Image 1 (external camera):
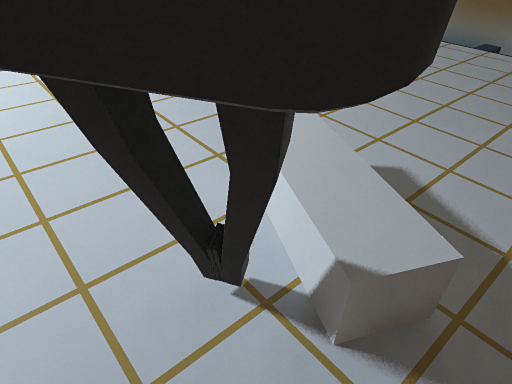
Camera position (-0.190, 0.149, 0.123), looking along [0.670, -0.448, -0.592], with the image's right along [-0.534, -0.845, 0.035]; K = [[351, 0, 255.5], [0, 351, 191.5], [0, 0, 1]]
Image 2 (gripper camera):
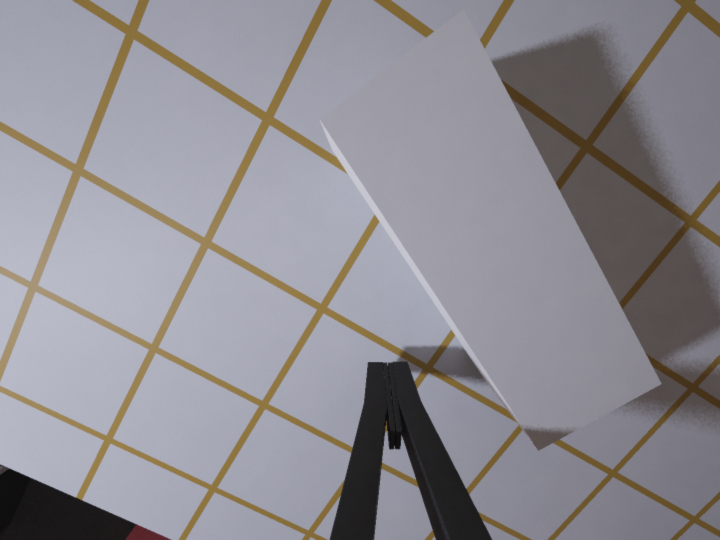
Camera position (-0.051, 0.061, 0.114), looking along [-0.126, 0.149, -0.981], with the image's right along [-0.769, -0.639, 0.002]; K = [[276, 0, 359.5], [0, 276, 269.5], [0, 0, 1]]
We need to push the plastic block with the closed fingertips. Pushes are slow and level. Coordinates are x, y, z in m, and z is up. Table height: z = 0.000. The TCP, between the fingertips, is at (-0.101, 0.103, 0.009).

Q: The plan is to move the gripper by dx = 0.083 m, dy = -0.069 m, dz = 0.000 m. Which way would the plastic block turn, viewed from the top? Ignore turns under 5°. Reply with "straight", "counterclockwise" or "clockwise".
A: clockwise

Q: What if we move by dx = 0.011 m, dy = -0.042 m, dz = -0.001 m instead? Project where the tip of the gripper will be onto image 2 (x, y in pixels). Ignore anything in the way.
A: (434, 279)

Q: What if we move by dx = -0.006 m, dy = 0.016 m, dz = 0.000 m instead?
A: (374, 405)
